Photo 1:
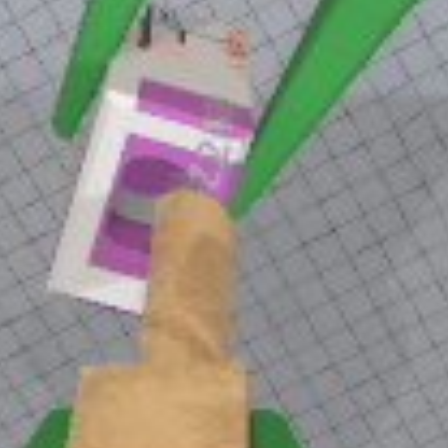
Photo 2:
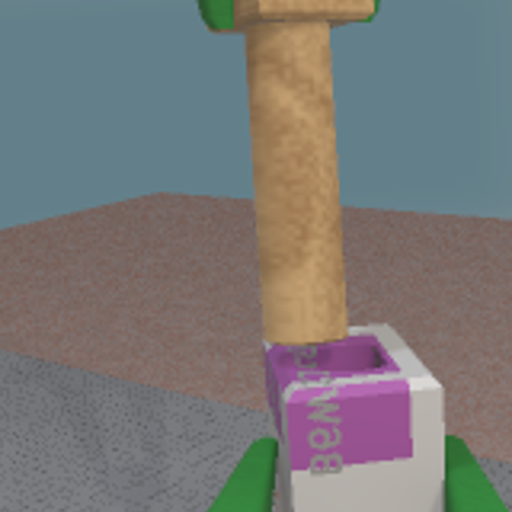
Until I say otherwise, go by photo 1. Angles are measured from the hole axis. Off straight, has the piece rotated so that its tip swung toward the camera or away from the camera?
Toward the camera

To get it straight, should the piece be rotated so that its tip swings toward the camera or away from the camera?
Away from the camera

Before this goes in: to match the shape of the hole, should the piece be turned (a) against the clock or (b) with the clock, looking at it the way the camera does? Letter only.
b

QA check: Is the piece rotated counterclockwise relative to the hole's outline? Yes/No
Yes

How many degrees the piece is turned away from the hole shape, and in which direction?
21° counterclockwise

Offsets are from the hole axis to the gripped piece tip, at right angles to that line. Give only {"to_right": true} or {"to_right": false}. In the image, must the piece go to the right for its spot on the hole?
{"to_right": false}

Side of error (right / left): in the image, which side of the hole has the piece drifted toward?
Right

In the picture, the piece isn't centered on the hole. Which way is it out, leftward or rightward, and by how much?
Rightward, 5.6 mm

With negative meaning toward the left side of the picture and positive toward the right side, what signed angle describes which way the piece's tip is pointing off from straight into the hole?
+2°

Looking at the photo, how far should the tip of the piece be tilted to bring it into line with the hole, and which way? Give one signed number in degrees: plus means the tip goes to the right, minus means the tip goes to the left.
-2°

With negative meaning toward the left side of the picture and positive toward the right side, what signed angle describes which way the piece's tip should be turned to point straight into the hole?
-2°

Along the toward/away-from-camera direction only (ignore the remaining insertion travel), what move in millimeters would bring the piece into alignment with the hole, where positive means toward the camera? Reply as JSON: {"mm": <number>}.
{"mm": 1.9}

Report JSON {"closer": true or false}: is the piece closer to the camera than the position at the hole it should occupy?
{"closer": false}
